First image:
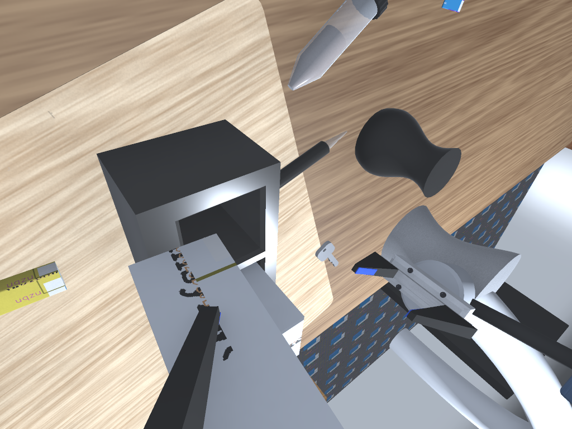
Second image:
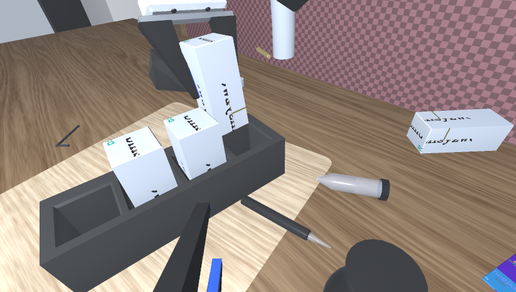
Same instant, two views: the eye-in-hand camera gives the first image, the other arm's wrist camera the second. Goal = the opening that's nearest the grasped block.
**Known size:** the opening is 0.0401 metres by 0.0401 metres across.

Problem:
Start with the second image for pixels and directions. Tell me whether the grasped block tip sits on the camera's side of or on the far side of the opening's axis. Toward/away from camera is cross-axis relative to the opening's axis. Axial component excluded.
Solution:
far side
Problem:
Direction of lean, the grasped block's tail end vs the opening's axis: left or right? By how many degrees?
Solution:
4° left
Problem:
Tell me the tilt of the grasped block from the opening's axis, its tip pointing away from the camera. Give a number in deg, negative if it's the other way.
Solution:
-3
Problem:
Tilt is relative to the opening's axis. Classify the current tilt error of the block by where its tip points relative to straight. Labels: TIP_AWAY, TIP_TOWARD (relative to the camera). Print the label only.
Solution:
TIP_TOWARD
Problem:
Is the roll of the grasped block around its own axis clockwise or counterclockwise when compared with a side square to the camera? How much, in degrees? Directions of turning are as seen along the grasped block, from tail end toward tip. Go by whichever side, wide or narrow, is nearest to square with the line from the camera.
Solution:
23° counterclockwise
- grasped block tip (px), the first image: (179, 274)
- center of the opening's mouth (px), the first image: (227, 238)
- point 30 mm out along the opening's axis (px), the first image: (262, 280)
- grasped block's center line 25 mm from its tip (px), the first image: (202, 319)
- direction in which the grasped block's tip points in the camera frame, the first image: [-0.53, -0.60, 0.60]
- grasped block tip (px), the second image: (226, 124)
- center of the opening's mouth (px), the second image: (242, 137)
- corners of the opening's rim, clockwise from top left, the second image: (216, 135), (247, 122), (269, 138), (236, 154)
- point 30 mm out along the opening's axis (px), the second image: (239, 112)
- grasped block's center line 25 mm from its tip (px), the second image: (221, 103)
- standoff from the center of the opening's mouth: 0.0043 m
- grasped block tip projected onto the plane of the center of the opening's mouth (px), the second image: (226, 127)
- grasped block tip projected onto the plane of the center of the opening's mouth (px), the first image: (175, 268)
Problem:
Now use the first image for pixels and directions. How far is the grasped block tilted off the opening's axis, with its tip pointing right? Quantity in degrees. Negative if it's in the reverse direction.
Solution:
5
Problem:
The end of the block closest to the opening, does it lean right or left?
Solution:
It leans right.
